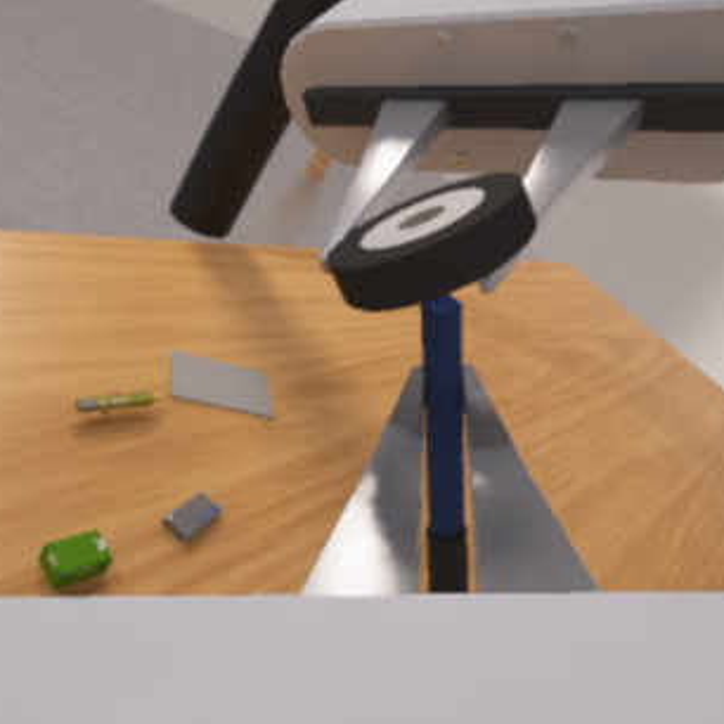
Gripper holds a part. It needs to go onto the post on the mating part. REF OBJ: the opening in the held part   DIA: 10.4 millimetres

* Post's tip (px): [441, 299]
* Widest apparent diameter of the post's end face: 28 px
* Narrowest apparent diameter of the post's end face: 10 px
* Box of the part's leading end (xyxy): [345, 214, 539, 314]
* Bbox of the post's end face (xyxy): [427, 294, 455, 304]
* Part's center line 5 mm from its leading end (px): [430, 238]
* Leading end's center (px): [439, 260]
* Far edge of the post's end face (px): [441, 294]
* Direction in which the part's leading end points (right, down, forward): [0.38, 0.86, 0.33]
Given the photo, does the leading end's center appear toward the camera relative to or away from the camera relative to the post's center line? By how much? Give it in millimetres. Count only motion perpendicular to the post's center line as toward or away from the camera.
Toward, 0.2 mm
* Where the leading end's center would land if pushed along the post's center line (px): [440, 299]
